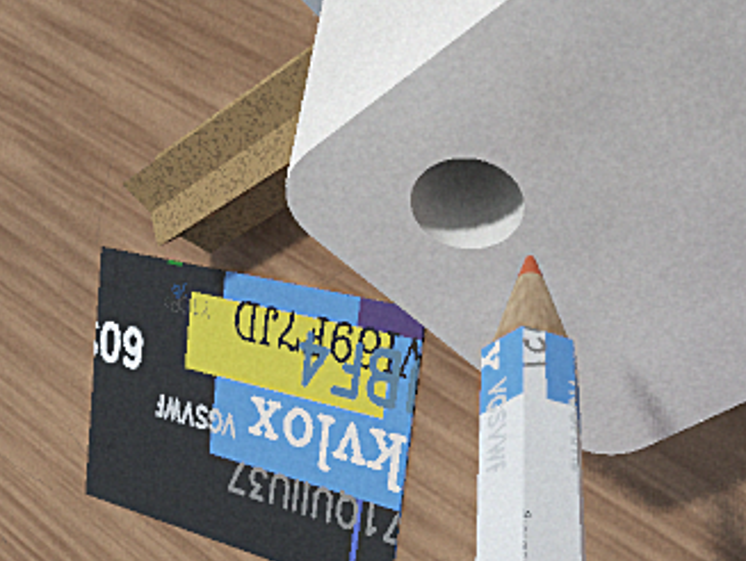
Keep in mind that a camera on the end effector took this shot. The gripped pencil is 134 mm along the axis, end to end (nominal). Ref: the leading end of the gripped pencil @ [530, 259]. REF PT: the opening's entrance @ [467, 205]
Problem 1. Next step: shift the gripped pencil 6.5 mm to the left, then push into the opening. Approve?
Yes. It's already straight, so go ahead.
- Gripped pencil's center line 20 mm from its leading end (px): [531, 415]
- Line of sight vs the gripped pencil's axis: 42°
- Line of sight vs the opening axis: 40°
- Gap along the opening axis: 8.0 mm
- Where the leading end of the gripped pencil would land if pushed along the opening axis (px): [530, 205]
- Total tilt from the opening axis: 1°
